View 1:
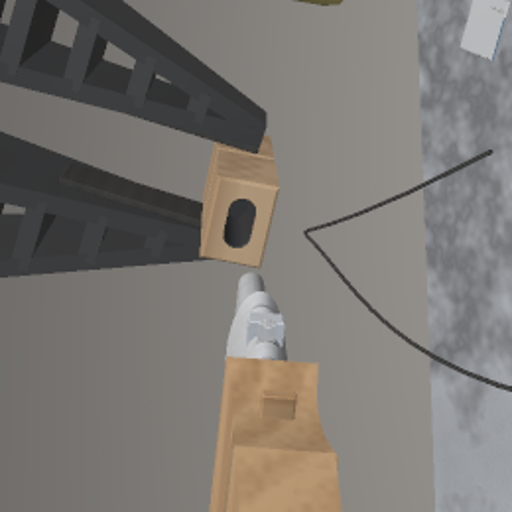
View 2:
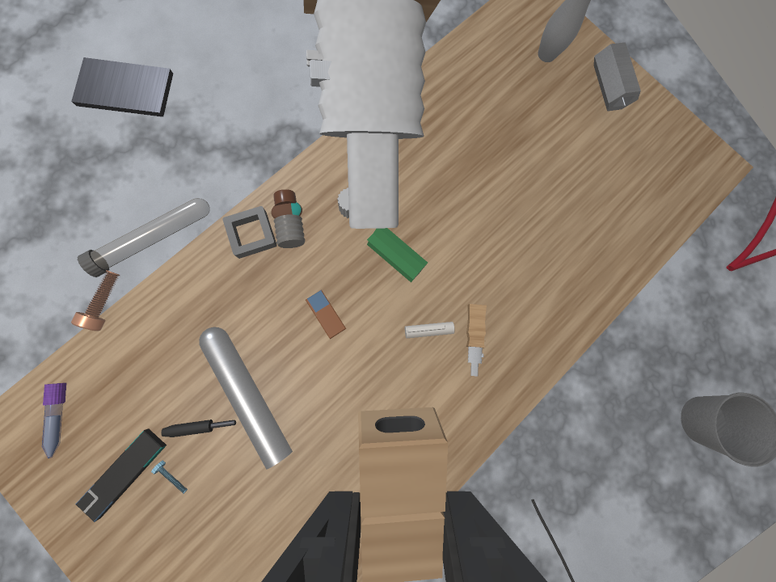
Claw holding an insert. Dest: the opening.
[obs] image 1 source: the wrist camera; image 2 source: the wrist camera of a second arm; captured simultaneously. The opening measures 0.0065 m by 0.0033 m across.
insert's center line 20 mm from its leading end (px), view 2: (371, 35)
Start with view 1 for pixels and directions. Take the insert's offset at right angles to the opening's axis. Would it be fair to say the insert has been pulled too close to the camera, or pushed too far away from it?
pulled
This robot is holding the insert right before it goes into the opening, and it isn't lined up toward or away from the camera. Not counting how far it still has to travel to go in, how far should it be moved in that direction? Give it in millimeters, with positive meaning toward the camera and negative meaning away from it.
-3.2 mm
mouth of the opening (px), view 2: (400, 423)
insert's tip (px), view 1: (249, 298)
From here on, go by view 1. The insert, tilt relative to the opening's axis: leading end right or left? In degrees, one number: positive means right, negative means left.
-1
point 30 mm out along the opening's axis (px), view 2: (401, 199)
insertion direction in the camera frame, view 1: [-0.02, -0.17, 0.99]
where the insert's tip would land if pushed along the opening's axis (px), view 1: (242, 200)
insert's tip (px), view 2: (374, 227)
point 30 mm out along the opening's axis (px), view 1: (246, 344)
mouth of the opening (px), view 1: (239, 223)
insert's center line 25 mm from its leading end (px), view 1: (264, 461)
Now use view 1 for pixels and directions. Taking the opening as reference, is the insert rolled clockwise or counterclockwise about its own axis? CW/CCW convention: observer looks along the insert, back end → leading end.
counterclockwise
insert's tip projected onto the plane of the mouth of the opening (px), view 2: (376, 426)
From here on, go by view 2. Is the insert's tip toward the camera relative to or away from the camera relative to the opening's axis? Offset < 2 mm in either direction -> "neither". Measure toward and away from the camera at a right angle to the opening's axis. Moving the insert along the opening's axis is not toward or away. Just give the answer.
neither
